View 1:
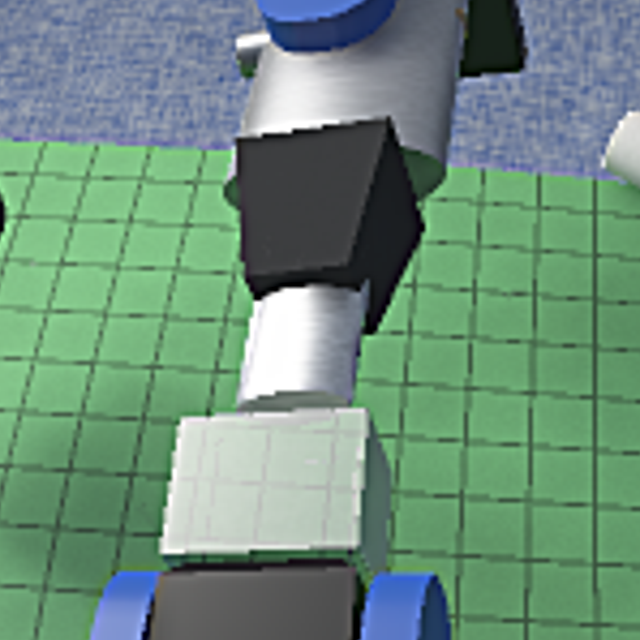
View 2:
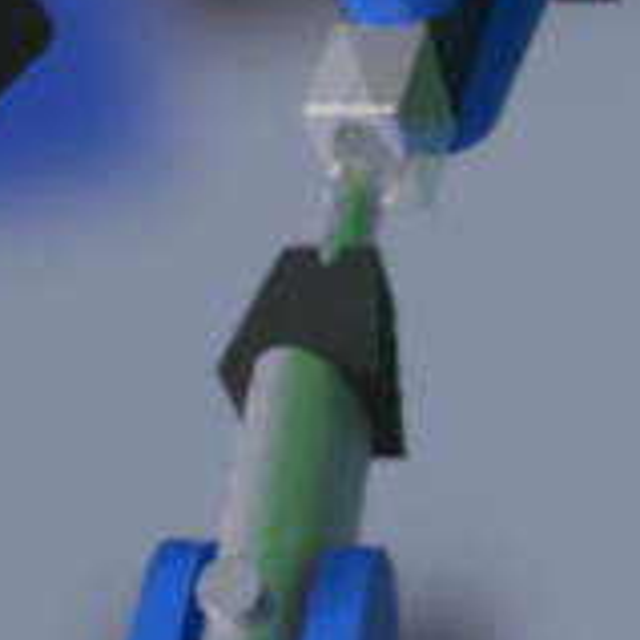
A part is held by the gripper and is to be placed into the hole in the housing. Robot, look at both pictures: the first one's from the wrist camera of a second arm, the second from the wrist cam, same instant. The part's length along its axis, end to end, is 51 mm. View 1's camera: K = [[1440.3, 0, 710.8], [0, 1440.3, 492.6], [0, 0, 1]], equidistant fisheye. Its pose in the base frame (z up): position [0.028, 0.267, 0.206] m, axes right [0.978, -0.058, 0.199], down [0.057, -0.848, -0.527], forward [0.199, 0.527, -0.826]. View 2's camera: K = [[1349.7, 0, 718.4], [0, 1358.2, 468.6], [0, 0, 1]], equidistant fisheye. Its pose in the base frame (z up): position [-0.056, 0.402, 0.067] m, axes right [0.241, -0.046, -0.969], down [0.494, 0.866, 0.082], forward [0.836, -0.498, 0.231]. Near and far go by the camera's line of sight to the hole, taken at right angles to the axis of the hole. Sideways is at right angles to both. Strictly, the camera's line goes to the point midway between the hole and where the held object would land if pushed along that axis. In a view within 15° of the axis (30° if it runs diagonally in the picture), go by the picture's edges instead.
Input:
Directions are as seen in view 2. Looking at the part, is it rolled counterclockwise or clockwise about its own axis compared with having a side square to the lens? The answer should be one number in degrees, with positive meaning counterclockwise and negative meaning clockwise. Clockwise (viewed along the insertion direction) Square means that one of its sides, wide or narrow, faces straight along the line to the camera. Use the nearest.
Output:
18.2
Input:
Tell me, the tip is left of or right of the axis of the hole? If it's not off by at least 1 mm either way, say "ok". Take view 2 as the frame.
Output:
ok
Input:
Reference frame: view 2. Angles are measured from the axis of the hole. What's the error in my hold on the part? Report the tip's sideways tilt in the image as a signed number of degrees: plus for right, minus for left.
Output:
-4.9°
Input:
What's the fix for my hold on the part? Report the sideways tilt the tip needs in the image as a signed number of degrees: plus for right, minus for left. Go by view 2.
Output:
4.9°
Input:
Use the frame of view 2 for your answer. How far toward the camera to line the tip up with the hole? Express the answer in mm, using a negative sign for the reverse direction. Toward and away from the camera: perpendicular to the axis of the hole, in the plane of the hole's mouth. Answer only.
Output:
0.0
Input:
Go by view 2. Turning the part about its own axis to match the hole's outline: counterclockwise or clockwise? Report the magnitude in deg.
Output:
4.3 degrees counterclockwise
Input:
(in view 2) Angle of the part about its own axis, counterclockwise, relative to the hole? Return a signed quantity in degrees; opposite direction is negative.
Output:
-4.3
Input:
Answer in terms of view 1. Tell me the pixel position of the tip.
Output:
(292, 408)
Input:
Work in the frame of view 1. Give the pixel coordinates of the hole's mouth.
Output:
(288, 441)
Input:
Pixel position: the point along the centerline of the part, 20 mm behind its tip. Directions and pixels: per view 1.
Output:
(327, 210)
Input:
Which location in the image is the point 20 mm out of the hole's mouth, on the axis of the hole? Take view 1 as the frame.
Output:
(317, 222)
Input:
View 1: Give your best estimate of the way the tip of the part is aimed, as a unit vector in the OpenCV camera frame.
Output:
[0.04, 0.83, -0.56]
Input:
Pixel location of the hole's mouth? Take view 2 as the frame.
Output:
(367, 162)
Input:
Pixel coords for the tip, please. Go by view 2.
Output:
(359, 187)
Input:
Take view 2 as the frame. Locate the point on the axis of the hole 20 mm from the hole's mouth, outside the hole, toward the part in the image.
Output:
(307, 351)
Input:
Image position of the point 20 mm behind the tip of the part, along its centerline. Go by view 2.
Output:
(320, 382)
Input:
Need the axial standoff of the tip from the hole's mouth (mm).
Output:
2.8
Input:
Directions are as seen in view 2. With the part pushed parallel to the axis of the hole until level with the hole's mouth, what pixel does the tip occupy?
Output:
(367, 162)
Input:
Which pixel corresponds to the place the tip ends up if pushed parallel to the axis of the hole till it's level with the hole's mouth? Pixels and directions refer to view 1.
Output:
(288, 441)
